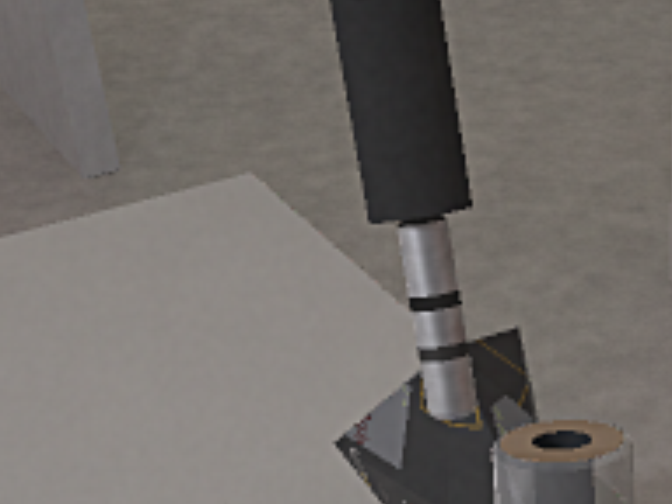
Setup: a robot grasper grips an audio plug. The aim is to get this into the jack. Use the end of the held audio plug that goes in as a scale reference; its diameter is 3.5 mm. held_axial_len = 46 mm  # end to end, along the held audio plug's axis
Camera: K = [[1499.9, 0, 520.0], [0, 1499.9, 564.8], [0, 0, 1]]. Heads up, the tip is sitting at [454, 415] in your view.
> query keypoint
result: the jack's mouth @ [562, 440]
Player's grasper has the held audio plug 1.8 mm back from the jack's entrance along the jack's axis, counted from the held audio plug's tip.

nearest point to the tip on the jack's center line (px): [560, 416]

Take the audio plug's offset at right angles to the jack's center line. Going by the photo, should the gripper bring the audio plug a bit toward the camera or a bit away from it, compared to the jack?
A bit toward the camera, 2 mm.

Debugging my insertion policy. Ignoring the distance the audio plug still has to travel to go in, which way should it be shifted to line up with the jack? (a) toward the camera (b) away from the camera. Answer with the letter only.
a

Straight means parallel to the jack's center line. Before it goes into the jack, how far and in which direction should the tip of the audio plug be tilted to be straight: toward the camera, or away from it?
7° away from the camera
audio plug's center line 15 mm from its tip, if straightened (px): [437, 200]
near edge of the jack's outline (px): [563, 450]
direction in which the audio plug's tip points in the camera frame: [0.15, 0.94, 0.29]

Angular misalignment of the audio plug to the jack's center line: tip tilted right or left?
right

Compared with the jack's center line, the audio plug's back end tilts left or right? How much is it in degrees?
5 deg left
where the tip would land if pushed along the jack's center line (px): [456, 440]
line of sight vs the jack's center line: 71 deg
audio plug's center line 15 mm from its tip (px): [418, 199]
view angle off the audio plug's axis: 79 deg

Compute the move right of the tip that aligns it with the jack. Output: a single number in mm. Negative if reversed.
7
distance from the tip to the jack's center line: 8 mm
